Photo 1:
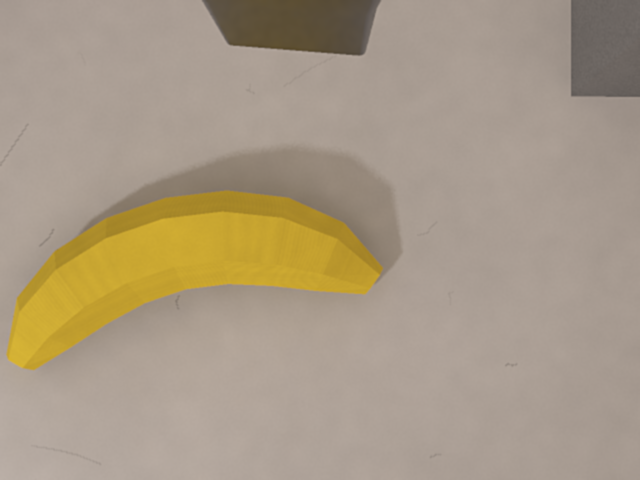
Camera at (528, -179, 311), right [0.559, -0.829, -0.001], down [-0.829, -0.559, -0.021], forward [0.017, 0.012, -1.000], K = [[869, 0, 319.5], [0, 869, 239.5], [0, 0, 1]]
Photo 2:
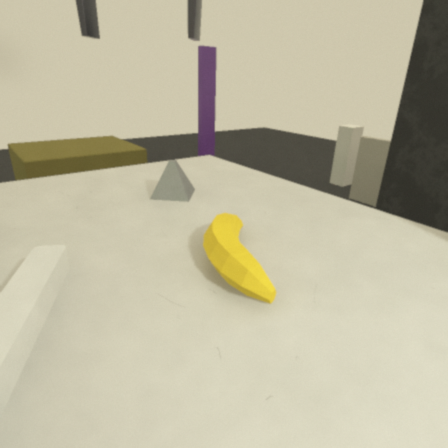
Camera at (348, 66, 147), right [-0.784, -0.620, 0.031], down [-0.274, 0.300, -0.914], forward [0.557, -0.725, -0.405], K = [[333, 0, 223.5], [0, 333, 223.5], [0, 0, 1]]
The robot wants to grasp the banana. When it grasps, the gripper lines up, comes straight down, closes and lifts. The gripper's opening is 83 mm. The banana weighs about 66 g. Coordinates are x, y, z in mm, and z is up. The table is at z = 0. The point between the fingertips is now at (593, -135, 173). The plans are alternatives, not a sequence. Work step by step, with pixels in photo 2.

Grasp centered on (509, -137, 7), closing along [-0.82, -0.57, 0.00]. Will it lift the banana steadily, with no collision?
Open fingertips: (172, 246) and (266, 252)
Their height above the table: 7 mm
Way in: clear.
The fingers overlap it by 21 mm from their tips.
Width at the pads: 34 mm
Once gripped, the pads press on it about 5° from head-on.
Weight: about 66 g
Center of mass: (229, 246), 7 mm horizontally from the middle of where it's gripped
The pads can hold that.
Answer: Yes

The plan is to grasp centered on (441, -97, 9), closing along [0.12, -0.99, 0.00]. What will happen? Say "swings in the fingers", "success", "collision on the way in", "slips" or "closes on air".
Open fingertips: (227, 336) and (282, 273)
Their height above the table: 9 mm
Way in: clear.
The fingers overlap it by 13 mm from their tips.
They meet a corner or a slope.
That's too steep for friction to hold.
Answer: slips
